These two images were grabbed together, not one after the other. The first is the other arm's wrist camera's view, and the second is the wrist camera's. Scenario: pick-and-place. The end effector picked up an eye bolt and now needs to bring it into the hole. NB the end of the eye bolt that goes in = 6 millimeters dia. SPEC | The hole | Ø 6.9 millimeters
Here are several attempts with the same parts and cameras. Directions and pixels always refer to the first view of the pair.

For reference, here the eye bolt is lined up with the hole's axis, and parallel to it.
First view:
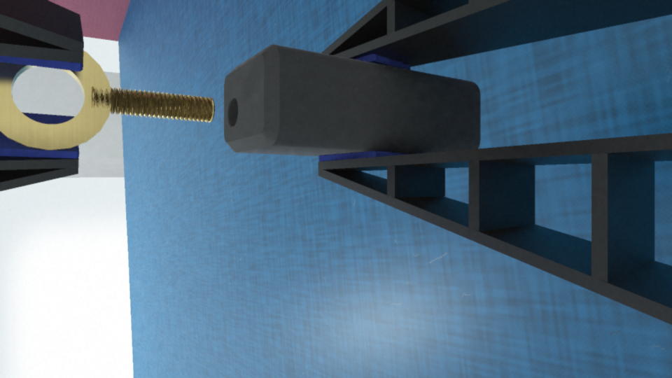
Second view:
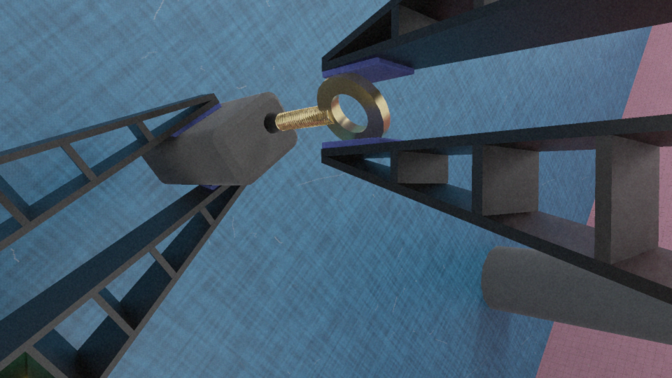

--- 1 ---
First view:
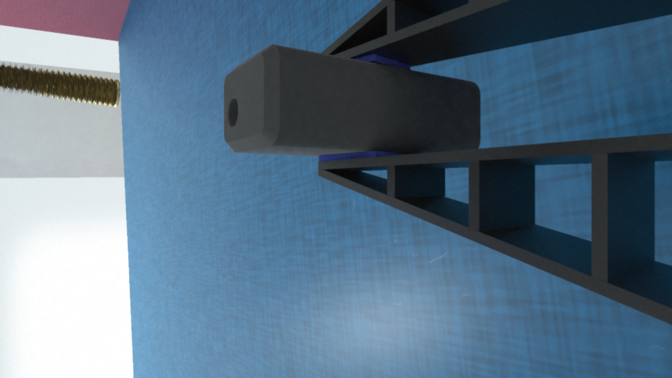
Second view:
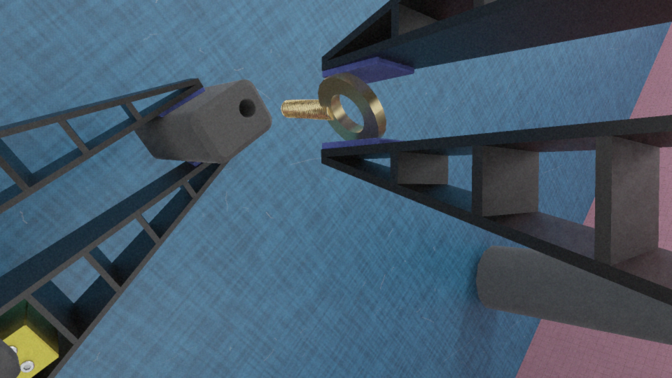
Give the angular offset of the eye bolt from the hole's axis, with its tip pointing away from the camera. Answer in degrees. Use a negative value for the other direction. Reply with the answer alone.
4.4

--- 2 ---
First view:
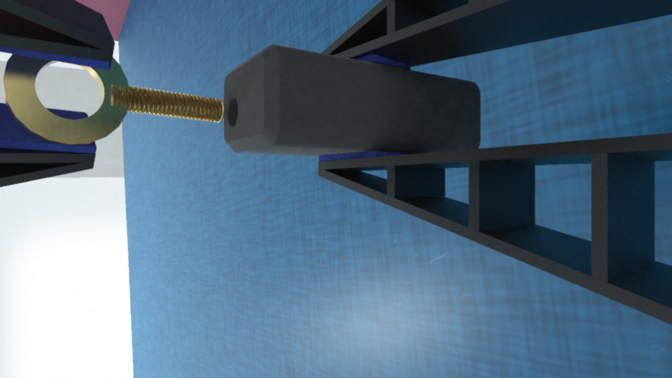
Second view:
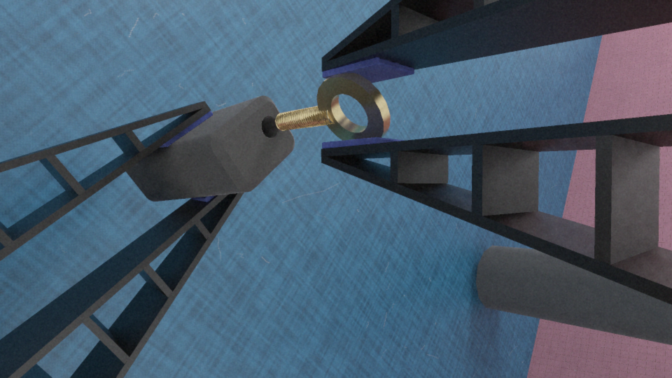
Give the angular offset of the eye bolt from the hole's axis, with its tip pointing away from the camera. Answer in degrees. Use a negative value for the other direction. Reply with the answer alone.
5.6

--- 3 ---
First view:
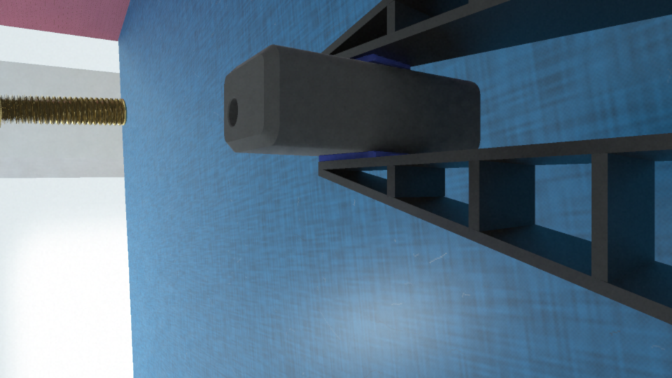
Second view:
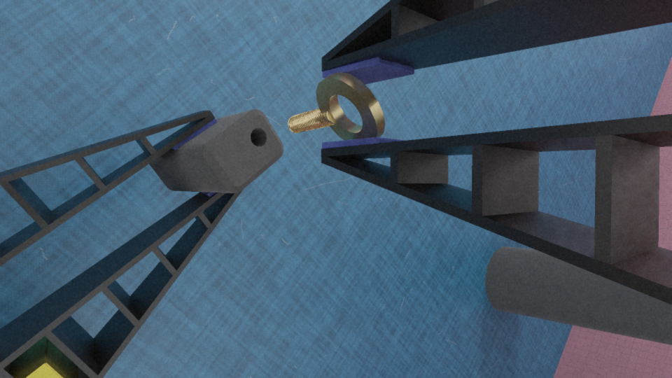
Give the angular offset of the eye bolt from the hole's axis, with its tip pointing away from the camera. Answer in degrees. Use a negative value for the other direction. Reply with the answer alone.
6.1

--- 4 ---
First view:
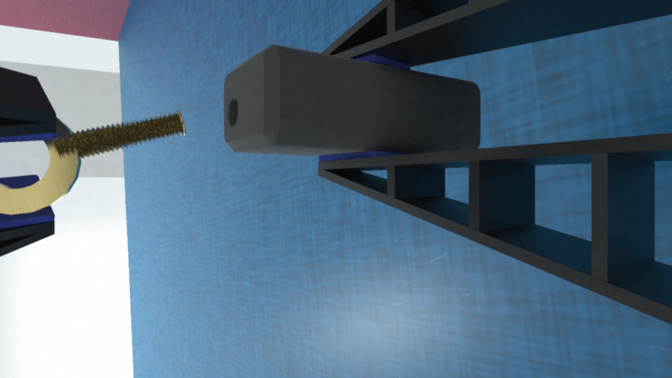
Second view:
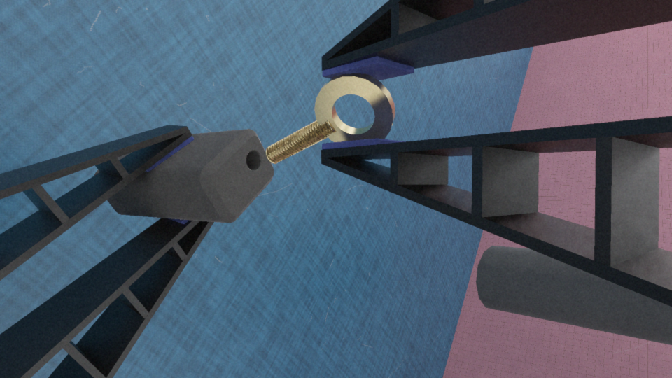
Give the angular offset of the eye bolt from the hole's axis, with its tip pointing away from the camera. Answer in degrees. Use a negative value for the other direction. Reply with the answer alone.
-10.3

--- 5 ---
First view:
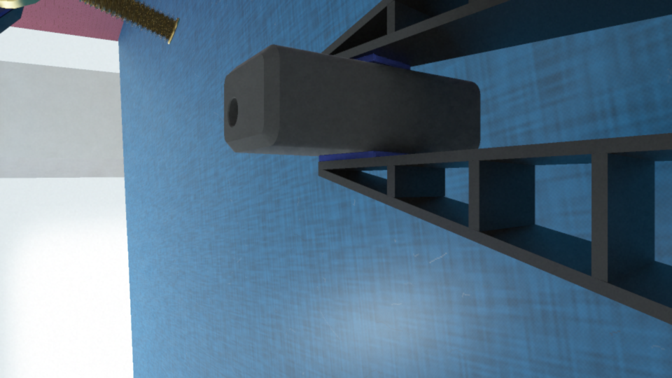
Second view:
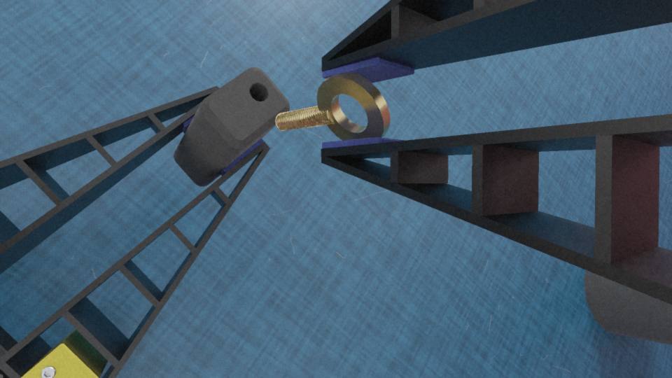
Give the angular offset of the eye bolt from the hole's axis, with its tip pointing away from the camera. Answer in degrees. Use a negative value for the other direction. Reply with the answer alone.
-8.9
